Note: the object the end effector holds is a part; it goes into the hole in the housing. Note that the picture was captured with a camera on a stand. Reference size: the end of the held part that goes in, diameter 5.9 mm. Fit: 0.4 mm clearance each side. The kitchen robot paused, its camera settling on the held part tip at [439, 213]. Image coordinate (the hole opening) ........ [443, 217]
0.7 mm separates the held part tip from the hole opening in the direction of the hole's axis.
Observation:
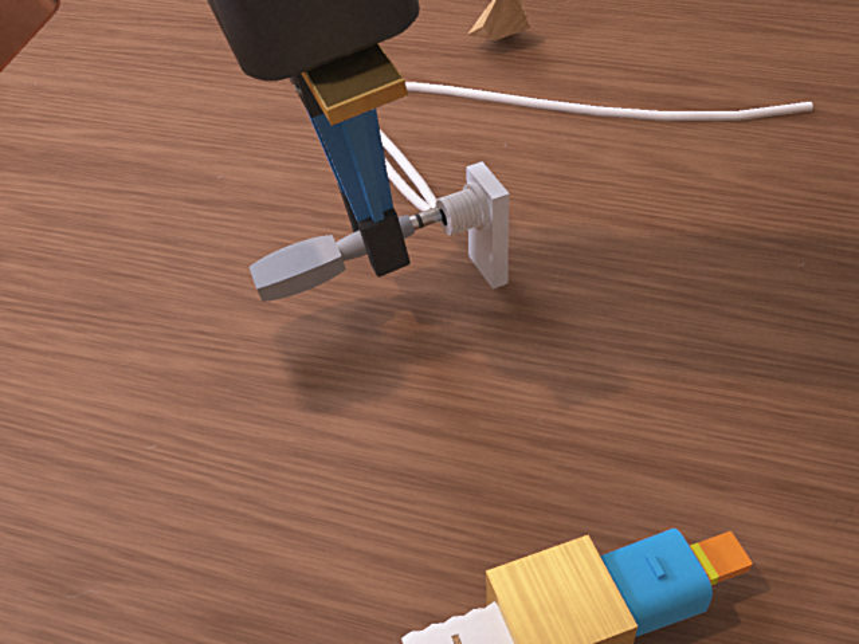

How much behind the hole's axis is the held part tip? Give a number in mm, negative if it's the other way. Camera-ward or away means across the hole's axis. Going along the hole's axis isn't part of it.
0.9
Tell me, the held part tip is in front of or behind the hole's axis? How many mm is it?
Behind, 0.9 mm
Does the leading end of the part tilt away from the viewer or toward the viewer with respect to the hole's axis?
Toward
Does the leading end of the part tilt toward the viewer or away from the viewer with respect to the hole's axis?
Toward
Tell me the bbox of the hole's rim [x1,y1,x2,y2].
[439, 209, 447, 225]
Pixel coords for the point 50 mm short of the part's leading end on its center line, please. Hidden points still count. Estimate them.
[322, 258]
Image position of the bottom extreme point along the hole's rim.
[446, 225]
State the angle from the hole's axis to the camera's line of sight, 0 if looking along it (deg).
72°
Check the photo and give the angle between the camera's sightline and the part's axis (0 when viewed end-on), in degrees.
81°
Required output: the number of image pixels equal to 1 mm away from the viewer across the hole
0.8
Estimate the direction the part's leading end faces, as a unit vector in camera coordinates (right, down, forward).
[0.92, -0.37, 0.11]
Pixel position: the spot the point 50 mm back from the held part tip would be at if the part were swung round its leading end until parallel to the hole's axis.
[321, 252]
